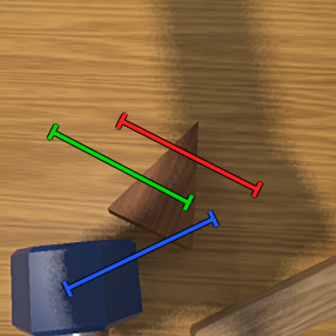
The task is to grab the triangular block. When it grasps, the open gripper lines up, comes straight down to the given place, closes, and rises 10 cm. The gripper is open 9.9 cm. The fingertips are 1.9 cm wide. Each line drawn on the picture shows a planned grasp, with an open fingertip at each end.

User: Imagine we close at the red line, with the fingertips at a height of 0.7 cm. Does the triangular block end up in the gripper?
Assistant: Yes.
